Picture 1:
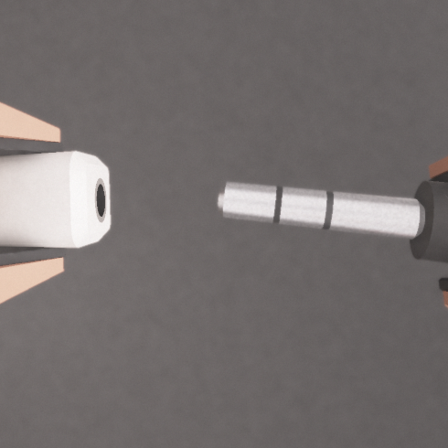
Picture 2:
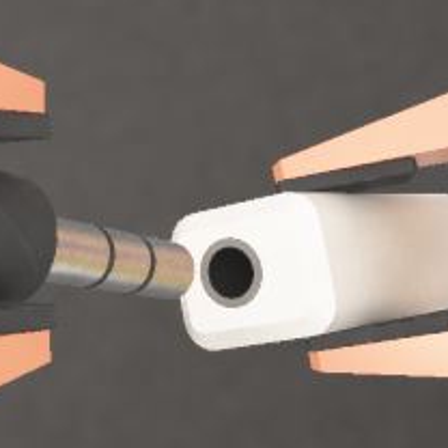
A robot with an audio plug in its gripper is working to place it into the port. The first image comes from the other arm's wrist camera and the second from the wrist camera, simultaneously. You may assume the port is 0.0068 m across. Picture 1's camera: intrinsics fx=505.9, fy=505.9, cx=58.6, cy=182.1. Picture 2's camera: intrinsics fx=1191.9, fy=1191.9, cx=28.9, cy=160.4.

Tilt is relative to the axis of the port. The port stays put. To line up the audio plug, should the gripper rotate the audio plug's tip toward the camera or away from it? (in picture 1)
Rotate the tip 2° toward the camera.

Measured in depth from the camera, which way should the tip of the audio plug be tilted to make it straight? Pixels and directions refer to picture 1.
Toward the camera

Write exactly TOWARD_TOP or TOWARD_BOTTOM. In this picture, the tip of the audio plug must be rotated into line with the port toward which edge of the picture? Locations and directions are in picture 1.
TOWARD_BOTTOM

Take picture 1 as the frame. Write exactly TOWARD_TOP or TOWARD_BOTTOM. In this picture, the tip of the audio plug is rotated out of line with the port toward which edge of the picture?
TOWARD_TOP

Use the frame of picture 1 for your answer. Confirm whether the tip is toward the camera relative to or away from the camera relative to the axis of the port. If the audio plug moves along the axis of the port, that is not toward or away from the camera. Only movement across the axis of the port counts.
toward

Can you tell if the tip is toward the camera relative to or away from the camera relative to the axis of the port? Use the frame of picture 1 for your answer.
toward
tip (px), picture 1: (219, 198)
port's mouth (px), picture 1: (100, 200)
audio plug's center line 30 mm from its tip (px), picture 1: (420, 220)
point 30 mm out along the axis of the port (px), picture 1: (258, 196)
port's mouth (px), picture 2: (230, 272)
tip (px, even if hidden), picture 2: (174, 271)
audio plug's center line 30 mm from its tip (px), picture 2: (3, 241)
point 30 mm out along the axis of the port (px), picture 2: (95, 285)
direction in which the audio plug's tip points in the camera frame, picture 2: [0.61, 0.17, 0.77]
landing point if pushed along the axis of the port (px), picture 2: (273, 263)
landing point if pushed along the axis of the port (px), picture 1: (92, 201)
